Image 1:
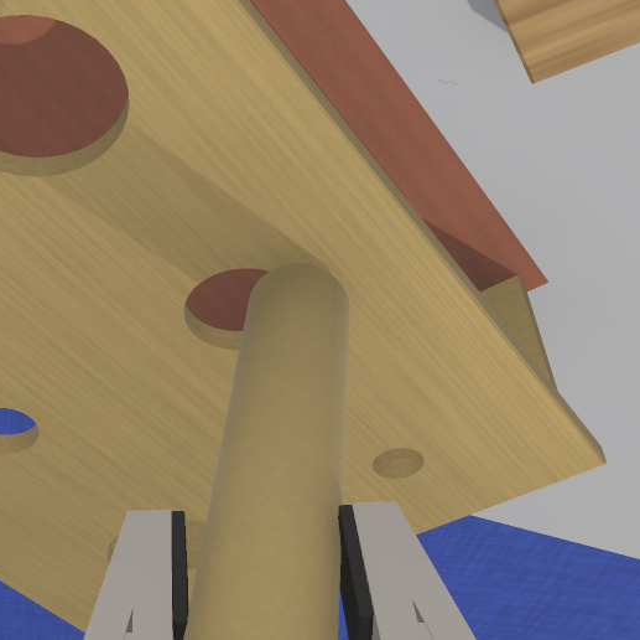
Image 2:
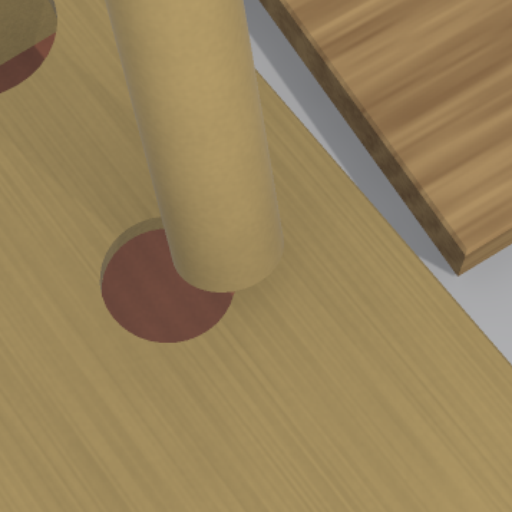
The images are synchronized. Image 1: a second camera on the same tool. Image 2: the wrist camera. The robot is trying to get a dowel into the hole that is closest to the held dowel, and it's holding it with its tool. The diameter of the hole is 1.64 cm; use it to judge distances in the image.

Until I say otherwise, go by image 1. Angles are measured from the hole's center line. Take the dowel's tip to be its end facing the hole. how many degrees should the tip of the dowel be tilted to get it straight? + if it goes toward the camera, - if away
+19°
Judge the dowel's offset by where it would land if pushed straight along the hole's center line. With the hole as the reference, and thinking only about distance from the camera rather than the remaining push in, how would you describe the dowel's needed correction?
Further from the camera
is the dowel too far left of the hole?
no
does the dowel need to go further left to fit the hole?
yes
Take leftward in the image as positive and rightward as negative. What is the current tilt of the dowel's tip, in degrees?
-7°
